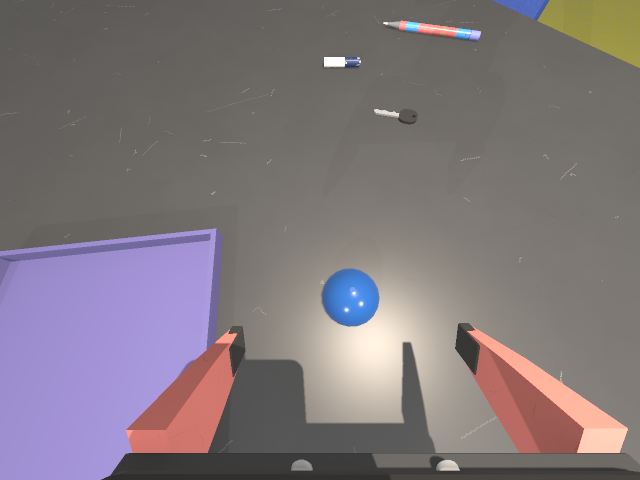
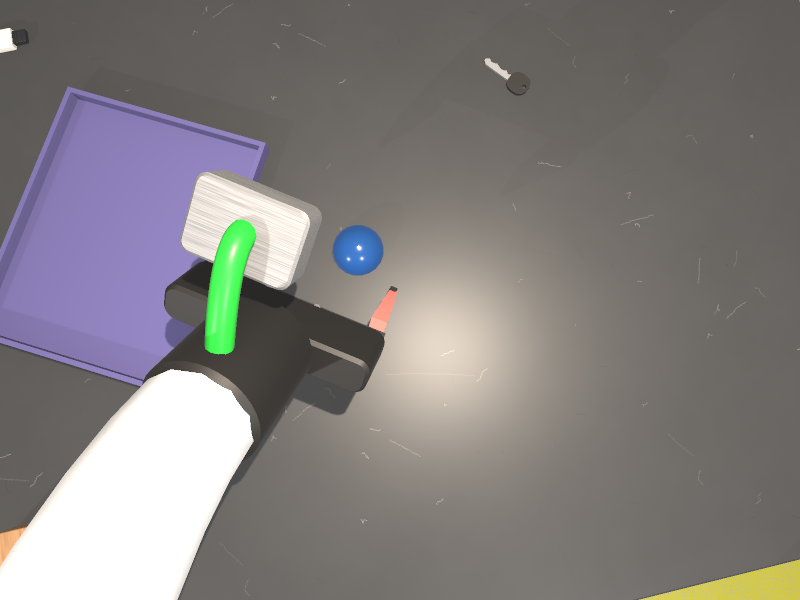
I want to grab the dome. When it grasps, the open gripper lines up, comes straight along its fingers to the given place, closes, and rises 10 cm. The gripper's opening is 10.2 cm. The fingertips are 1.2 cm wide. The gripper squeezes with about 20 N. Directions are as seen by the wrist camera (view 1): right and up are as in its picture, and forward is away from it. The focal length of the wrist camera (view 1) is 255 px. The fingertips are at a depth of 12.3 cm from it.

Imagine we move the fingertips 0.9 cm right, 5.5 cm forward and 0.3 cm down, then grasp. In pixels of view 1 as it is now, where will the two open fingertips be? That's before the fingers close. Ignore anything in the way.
(280, 312) and (426, 310)

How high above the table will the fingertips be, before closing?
1.3 cm

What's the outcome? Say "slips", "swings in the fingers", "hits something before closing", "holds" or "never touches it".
slips

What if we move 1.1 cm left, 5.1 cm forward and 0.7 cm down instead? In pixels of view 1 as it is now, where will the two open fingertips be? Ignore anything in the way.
(250, 320) and (400, 318)

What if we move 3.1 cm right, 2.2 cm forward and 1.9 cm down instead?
(309, 356) and (489, 354)

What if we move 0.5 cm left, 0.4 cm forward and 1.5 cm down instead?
(237, 364) and (441, 362)

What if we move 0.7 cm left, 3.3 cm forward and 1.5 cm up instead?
(249, 293) and (415, 291)
